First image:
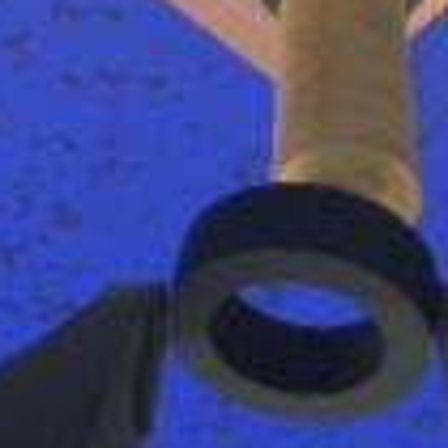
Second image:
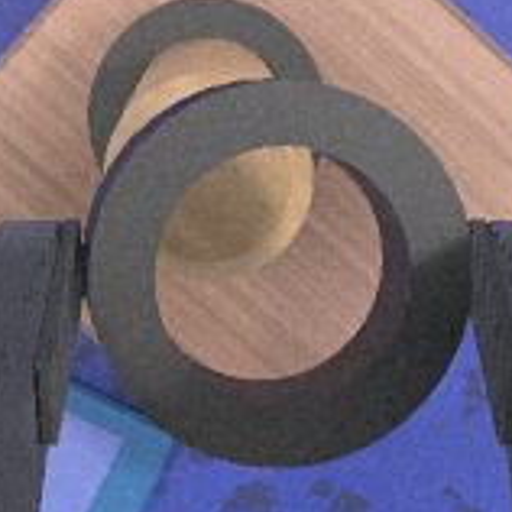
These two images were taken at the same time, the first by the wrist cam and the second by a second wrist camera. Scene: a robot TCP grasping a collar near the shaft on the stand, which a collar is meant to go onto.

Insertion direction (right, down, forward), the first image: [0.03, -0.70, 0.72]
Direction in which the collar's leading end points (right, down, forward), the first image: [0.14, -0.73, 0.67]
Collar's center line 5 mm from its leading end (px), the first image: (301, 314)
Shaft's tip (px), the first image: (345, 213)
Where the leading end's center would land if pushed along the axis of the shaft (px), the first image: (310, 185)
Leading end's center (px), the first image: (308, 272)
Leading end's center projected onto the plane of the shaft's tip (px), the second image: (258, 230)
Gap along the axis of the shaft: 12 mm
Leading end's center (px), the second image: (263, 260)
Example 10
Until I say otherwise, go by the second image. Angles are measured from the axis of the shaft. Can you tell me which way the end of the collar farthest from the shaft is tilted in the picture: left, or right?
Right
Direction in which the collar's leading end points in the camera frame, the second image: [-0.14, -0.07, 0.99]
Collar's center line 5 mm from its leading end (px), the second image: (276, 269)
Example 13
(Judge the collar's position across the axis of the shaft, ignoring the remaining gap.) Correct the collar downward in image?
No
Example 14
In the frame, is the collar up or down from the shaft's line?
It's down from the line in the frame.
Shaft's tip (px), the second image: (208, 180)
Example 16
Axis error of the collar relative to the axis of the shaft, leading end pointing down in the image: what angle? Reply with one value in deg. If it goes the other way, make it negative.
3
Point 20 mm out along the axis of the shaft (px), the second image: (208, 224)
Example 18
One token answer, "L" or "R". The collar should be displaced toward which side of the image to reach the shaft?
L
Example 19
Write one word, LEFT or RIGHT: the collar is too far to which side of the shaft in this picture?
RIGHT
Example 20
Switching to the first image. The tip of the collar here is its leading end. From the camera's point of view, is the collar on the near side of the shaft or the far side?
The near side.
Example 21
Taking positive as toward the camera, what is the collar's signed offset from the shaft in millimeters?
+4 mm
